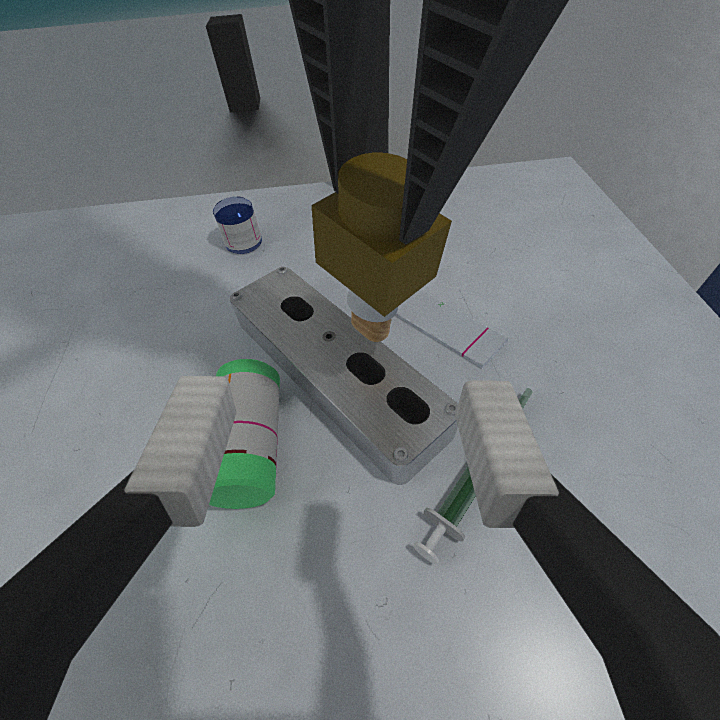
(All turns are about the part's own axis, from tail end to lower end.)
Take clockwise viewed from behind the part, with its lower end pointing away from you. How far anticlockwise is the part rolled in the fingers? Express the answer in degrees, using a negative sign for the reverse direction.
3.2
